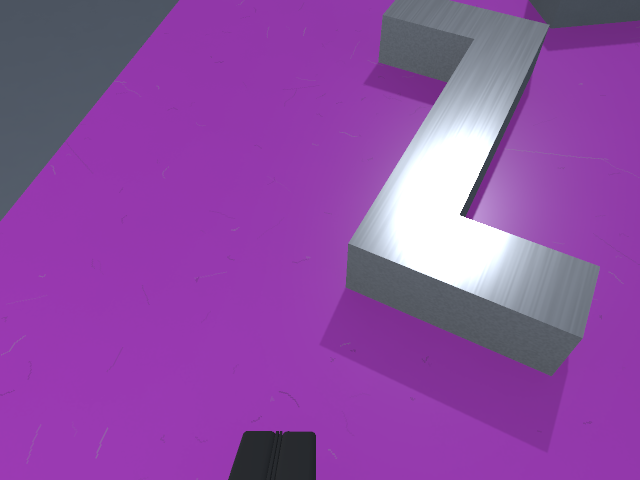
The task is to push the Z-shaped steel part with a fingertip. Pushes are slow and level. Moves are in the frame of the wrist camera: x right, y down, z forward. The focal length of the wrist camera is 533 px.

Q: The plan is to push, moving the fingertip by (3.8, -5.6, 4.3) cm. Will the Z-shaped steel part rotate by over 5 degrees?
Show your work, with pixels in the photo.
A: The push goes from (279, 476) to (413, 234).
In the photo, it goes mostly up.
The center of mass is at (461, 138).
The push's line passes through the center of mass.
Pushing up, through the center of mass, slides it with almost no turn.
Answer: No.

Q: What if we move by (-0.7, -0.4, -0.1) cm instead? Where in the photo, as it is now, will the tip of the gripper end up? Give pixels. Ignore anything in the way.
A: (247, 460)
